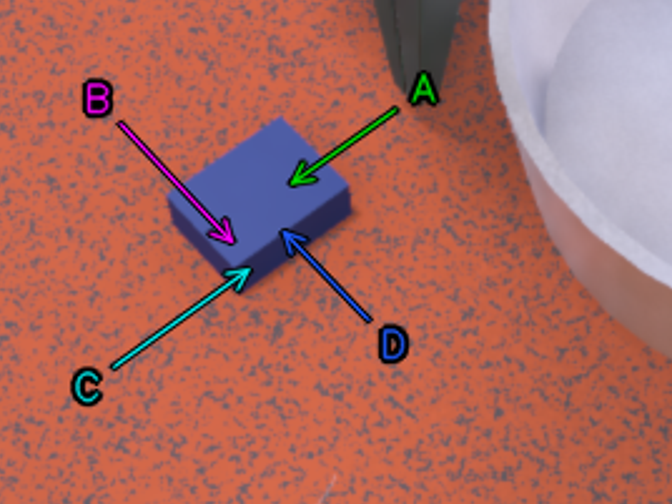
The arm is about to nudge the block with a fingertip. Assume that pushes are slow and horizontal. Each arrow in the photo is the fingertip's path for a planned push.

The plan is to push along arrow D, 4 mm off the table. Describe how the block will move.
It slides along with almost no turn.
